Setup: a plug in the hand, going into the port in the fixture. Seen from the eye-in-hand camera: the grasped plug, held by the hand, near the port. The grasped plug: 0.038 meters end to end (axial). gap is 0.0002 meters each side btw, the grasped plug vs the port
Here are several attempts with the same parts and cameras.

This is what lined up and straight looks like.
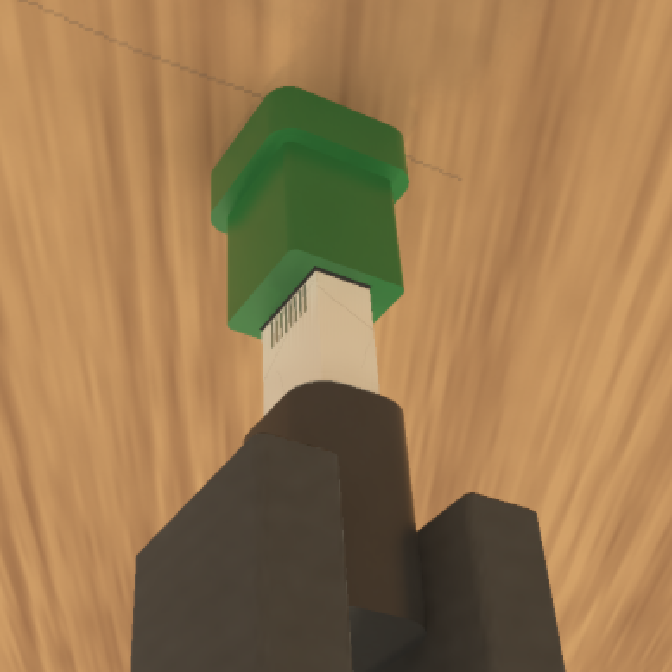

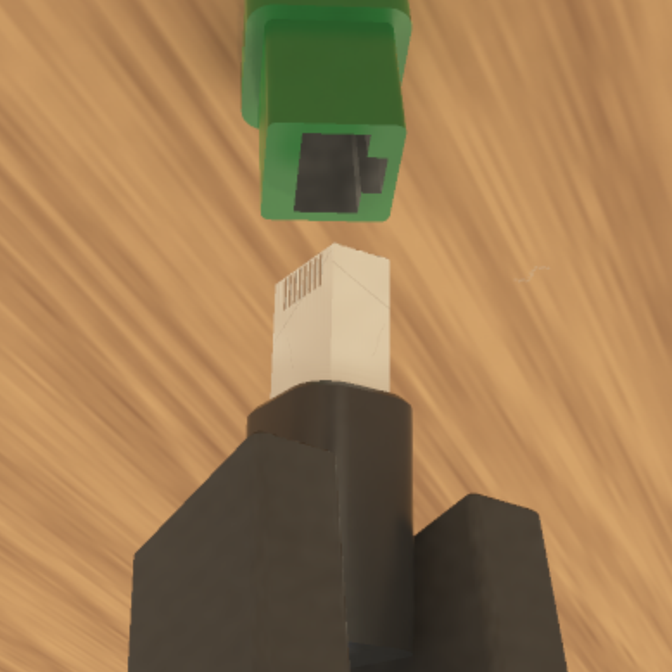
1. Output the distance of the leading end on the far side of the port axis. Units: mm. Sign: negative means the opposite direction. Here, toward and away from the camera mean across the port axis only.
3
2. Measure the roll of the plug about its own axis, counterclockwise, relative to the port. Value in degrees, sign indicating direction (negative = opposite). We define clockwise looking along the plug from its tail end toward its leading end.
-26
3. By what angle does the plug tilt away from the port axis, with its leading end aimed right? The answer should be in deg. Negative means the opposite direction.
5

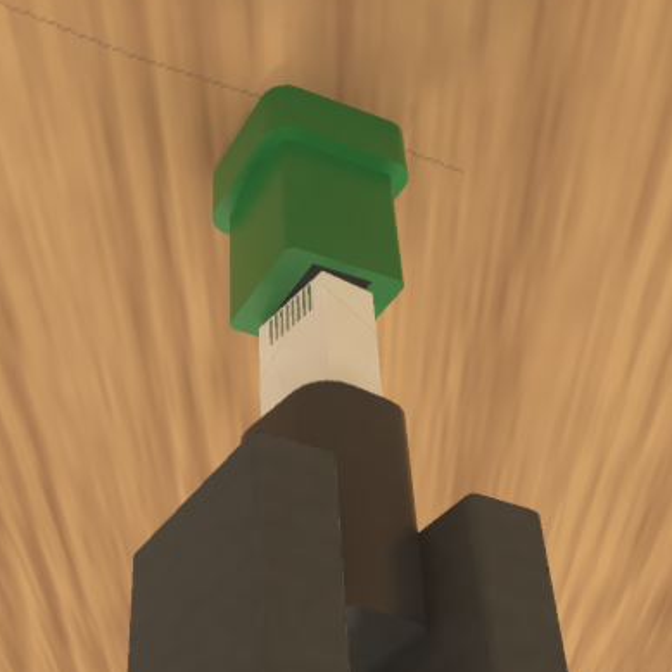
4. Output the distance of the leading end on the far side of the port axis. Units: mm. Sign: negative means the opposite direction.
0
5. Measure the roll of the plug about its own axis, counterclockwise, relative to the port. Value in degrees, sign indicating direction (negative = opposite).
-8
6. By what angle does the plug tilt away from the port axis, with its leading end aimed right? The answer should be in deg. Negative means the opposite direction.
0
